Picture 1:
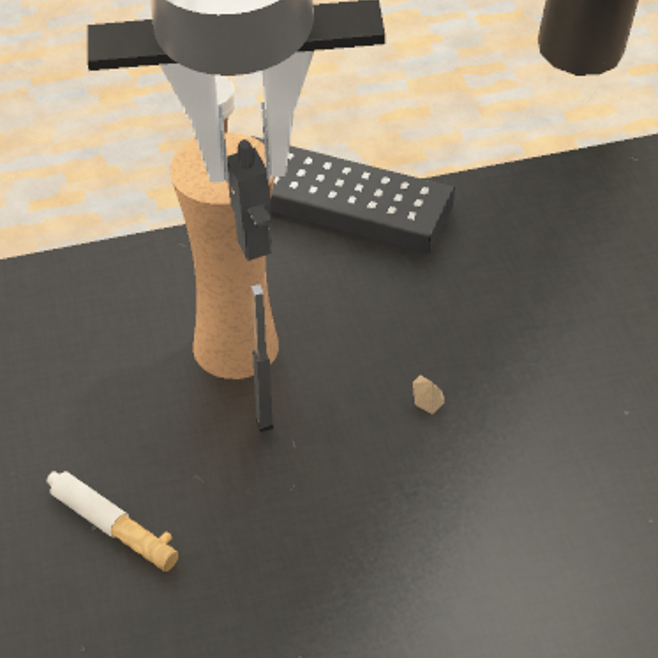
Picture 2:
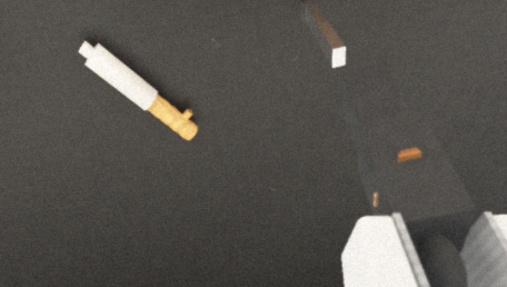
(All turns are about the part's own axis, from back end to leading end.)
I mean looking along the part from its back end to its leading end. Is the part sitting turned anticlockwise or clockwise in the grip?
anticlockwise
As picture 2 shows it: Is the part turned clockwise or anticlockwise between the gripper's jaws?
anticlockwise
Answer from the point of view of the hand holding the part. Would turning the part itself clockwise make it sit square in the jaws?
yes
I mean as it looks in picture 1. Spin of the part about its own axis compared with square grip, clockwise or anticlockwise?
anticlockwise
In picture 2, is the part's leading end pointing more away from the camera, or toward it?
away
